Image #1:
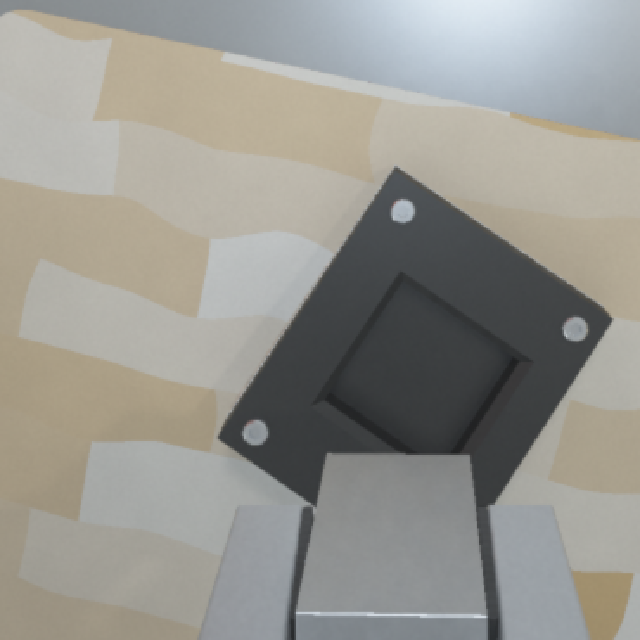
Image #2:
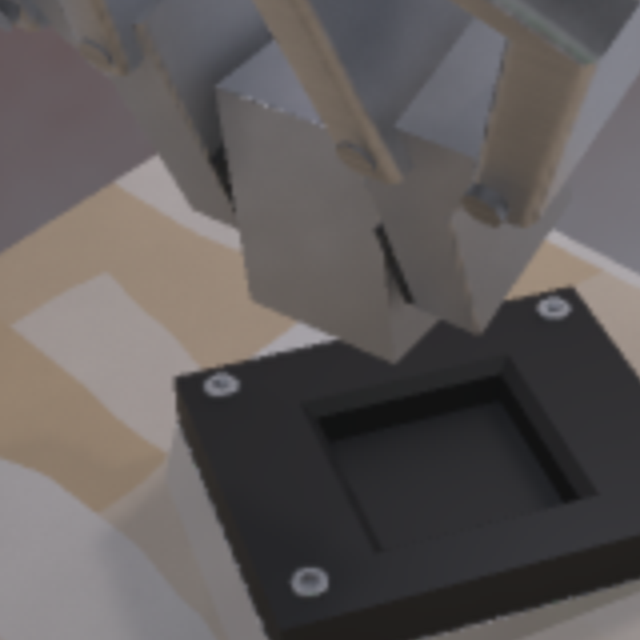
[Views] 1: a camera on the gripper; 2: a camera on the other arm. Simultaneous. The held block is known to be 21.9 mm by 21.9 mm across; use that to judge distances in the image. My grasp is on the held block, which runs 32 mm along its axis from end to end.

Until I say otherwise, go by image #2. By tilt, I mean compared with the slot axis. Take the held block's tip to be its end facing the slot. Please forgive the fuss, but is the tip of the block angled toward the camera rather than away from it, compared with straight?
No
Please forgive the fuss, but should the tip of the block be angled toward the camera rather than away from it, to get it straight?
Yes
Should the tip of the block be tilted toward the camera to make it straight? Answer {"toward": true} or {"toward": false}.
{"toward": true}
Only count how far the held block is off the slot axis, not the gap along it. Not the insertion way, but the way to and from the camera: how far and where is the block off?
4.6 mm too close to the camera
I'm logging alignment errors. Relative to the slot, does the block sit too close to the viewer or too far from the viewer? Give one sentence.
It sits too close to the viewer.
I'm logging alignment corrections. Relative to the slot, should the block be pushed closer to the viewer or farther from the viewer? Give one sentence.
It should be pushed farther from the viewer.
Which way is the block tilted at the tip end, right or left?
Right
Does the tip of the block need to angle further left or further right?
Further left
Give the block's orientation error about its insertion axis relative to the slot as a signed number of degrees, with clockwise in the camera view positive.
-34°
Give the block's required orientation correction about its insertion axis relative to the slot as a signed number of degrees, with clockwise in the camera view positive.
34°
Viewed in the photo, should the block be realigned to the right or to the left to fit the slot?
Right
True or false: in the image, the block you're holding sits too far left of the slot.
True
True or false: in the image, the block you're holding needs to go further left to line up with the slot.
False
